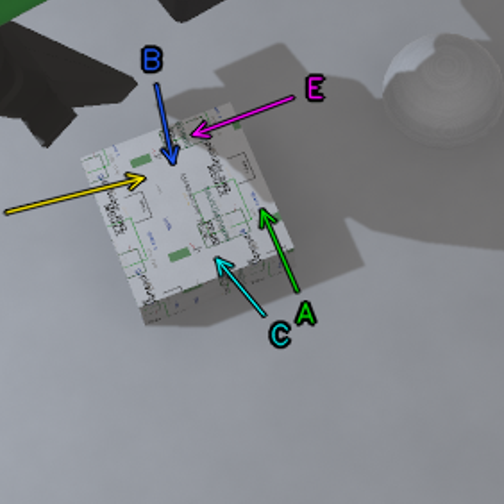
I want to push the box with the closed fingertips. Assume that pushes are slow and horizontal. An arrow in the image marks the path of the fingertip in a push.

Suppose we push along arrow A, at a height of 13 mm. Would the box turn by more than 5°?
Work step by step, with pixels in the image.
The push goes from (297, 291) to (262, 211).
In the image, it goes mostly up.
The center of mass is at (188, 213).
The push's line passes right of the center of mass.
Pushing up, right of the center of mass, turns it counterclockwise.
Answer: Yes
